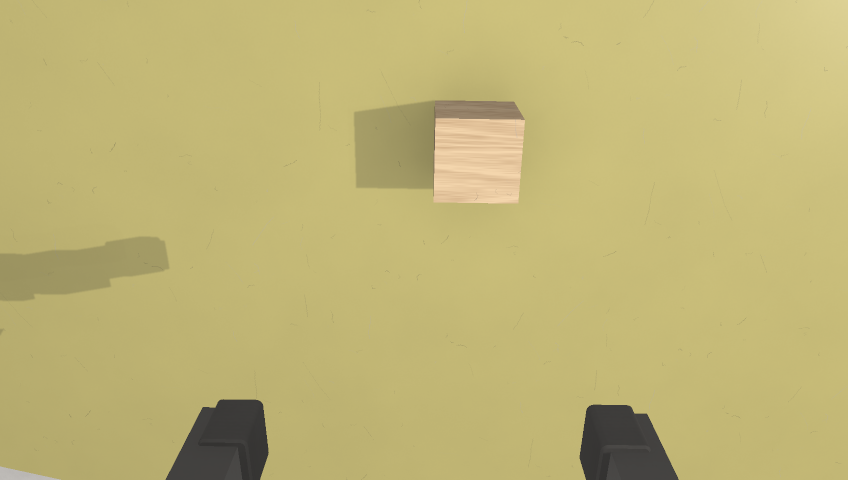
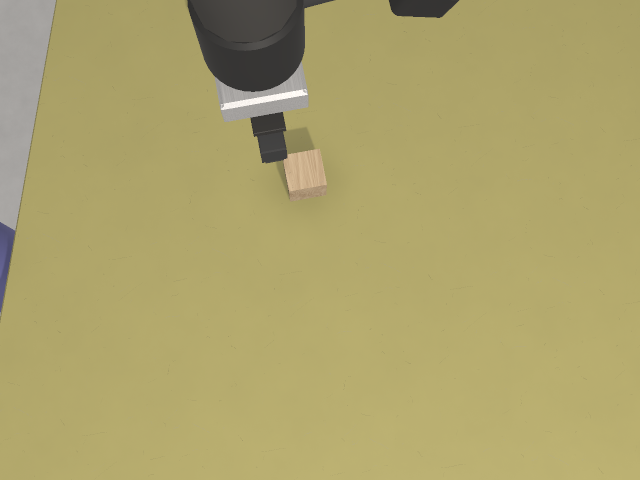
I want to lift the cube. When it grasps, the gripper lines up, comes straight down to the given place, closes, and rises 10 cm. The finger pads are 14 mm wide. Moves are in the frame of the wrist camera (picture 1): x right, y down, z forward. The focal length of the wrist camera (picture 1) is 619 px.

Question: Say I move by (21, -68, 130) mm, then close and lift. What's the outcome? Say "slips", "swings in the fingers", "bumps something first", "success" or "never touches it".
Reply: success

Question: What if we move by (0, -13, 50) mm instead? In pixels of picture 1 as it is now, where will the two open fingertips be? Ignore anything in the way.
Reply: (306, 337) and (541, 341)

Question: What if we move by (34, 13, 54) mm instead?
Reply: (412, 416) and (644, 420)

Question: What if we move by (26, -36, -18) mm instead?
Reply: (370, 280) and (730, 284)

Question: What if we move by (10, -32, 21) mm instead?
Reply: (322, 286) and (598, 290)
